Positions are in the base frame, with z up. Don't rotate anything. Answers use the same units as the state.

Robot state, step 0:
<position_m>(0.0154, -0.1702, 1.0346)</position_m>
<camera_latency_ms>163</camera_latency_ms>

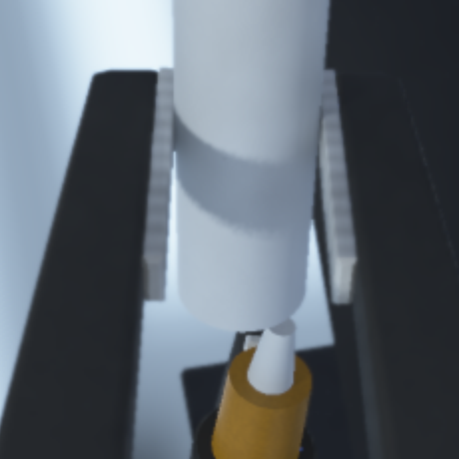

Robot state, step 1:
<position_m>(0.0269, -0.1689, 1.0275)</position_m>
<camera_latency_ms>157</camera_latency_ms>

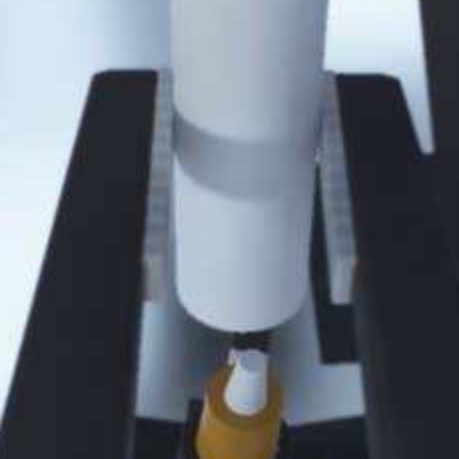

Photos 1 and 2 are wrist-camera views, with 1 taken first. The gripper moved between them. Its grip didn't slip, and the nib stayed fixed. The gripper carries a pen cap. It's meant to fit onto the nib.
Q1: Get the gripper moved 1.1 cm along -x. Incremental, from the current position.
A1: (-0.0110, 0.0000, 0.0000)

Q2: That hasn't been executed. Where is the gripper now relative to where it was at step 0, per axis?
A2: (0.0115, 0.0013, -0.0071)

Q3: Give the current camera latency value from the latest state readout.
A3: 157 ms
